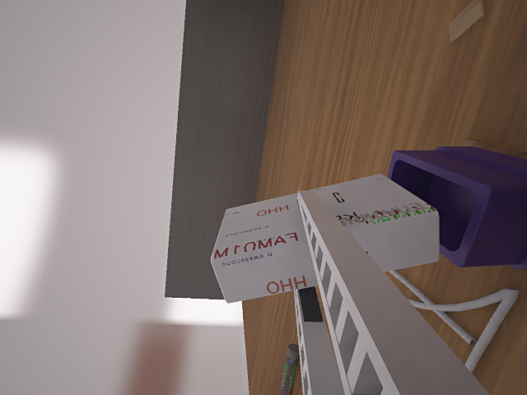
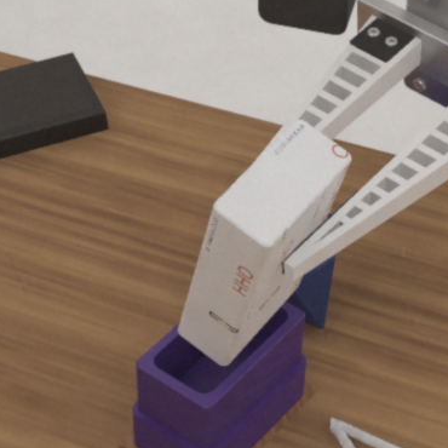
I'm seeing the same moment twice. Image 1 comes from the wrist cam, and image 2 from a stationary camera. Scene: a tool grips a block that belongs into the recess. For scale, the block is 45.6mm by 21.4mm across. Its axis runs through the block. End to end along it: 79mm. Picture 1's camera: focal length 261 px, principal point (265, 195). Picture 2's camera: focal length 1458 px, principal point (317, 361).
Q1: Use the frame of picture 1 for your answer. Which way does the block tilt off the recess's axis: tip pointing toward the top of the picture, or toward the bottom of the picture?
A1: Up
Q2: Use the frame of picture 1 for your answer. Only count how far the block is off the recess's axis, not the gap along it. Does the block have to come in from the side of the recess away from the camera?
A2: No
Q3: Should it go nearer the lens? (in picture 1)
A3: No
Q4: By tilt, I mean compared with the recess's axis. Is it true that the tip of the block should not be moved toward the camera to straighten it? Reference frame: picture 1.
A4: Yes
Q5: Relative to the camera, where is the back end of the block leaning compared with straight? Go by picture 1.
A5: Away from the camera
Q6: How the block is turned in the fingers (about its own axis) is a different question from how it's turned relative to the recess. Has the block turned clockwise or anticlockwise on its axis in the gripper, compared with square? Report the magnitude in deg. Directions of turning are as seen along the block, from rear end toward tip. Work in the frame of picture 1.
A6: Anticlockwise, 5°
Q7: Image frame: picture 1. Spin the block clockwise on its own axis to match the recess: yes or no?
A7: Yes
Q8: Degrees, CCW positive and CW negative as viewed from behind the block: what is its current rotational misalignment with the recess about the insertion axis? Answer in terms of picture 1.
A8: 2°
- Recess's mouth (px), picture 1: (421, 199)
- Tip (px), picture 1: (405, 210)
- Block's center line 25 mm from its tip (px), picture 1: (346, 223)
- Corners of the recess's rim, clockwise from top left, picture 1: (395, 157), (479, 193), (456, 256), (385, 203)
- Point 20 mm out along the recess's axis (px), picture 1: (379, 200)
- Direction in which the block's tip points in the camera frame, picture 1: [0.97, -0.22, -0.07]
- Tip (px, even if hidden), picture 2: (239, 307)
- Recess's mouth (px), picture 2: (222, 337)
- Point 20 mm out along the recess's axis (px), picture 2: (222, 298)
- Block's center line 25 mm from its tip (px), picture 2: (252, 270)
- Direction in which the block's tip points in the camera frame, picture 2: [-0.22, 0.45, 0.86]
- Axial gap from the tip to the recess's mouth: 11.4 mm
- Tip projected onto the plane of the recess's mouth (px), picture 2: (238, 329)
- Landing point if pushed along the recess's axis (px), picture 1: (430, 210)
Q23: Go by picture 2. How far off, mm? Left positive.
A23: -5.7 mm
